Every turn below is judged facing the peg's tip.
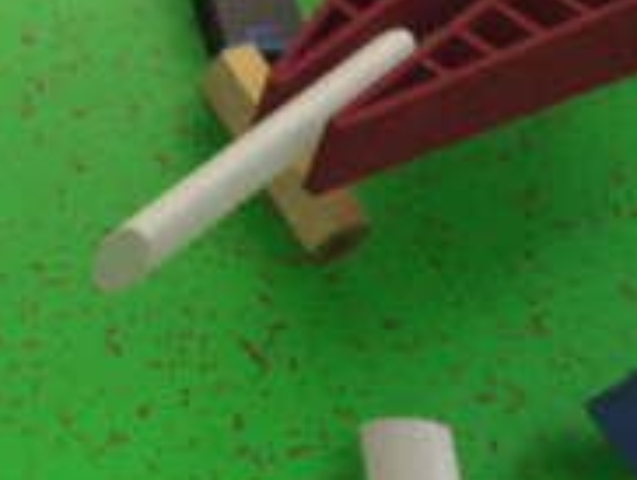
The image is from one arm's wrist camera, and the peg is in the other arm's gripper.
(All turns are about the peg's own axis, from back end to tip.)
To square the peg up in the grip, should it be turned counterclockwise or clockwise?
Counterclockwise
